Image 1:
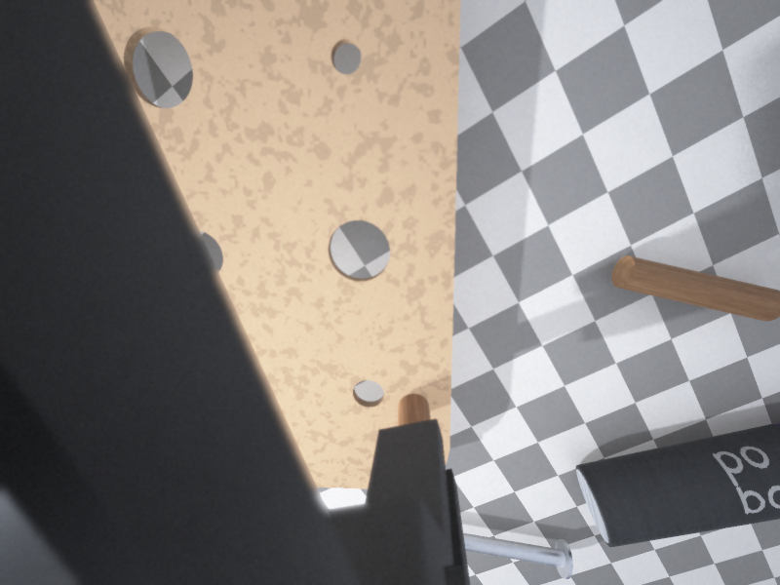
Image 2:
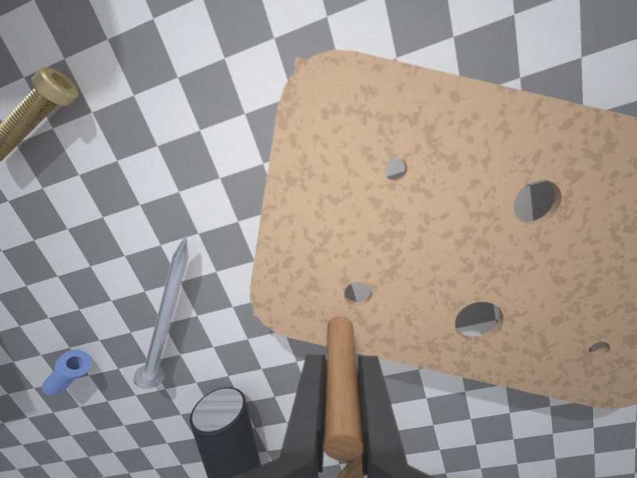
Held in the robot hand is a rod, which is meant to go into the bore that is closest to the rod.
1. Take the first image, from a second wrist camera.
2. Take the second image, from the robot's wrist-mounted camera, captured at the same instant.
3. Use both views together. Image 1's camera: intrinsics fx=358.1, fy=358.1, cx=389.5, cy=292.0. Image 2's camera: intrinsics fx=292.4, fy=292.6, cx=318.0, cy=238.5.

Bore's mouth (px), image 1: (368, 393)
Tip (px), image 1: (413, 406)
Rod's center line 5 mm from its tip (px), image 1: (414, 419)
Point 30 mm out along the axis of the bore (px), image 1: (348, 490)
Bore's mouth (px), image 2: (357, 294)
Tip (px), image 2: (340, 326)
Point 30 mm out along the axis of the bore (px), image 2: (366, 366)
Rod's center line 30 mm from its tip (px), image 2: (342, 415)
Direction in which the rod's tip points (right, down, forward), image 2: [0.05, -0.38, 0.92]
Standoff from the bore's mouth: 2 mm
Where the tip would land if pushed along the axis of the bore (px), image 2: (340, 323)
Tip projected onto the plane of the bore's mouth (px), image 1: (413, 403)

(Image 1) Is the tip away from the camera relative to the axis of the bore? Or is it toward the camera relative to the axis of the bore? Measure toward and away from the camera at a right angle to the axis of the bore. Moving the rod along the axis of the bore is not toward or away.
Away

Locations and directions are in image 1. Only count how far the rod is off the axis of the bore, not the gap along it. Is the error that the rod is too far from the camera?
Yes
